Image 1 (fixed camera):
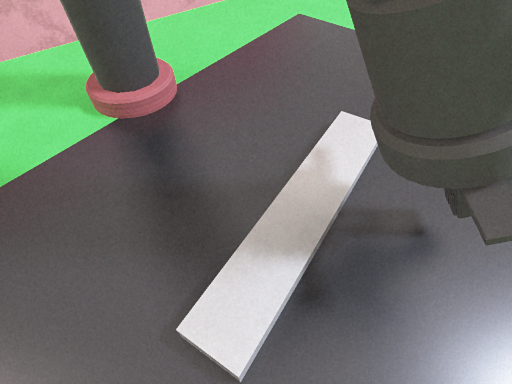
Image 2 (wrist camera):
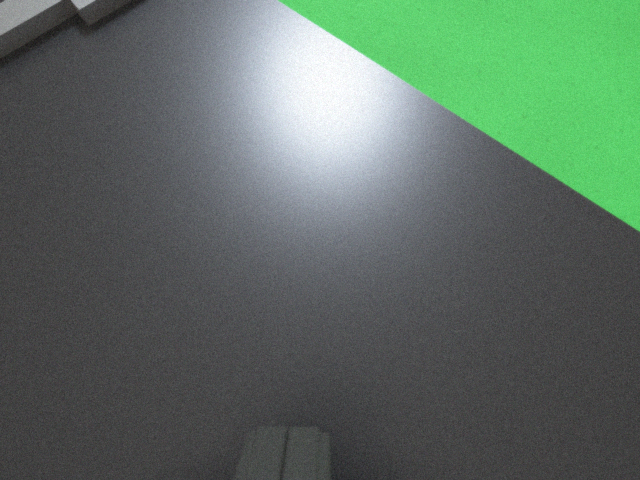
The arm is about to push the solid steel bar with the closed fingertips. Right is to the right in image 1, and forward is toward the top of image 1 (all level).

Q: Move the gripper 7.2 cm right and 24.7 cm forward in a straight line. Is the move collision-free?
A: Yes
